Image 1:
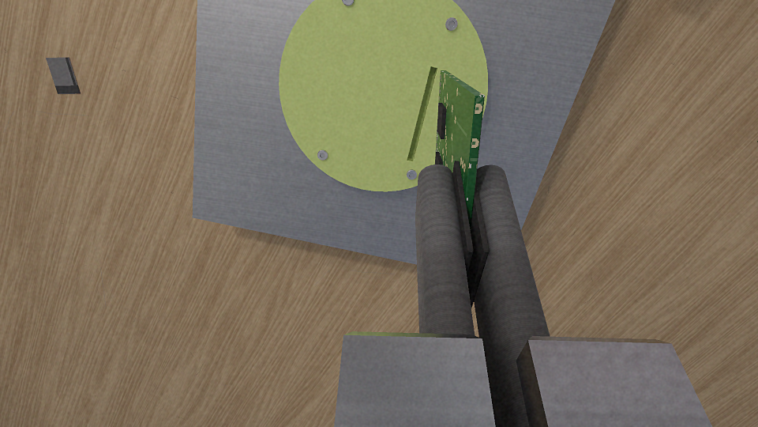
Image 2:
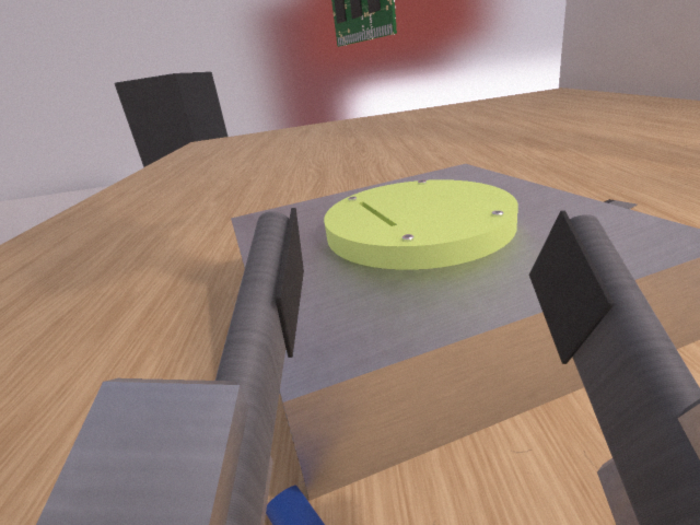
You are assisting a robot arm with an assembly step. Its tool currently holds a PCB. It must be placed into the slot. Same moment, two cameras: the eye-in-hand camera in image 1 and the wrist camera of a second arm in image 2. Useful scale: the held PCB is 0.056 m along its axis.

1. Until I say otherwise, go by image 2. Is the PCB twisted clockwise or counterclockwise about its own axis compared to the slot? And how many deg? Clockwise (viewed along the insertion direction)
counterclockwise, 12 deg
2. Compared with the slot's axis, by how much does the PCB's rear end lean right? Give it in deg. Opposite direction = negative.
0
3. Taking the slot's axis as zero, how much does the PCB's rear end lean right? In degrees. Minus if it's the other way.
0
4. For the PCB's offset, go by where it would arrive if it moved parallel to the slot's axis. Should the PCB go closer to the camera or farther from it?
Farther
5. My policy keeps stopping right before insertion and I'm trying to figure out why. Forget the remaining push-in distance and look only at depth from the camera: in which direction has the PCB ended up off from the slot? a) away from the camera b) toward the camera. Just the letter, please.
b
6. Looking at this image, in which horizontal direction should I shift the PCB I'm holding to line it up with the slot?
To the left.
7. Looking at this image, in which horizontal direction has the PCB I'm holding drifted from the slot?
To the right.
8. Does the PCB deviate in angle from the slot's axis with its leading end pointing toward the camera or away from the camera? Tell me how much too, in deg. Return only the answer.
0 deg
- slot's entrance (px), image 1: (421, 116)
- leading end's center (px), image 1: (438, 149)
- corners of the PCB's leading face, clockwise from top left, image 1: (440, 71), (445, 71), (436, 216), (431, 216)
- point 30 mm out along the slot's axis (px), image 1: (425, 128)
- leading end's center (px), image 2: (364, 40)
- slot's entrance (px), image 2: (375, 212)
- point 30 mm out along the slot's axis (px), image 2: (370, 160)
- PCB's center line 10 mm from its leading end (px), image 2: (361, 16)
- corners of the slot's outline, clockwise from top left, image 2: (357, 202), (362, 201), (397, 224), (391, 226)
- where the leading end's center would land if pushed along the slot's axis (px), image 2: (381, 214)
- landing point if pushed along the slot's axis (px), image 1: (421, 106)
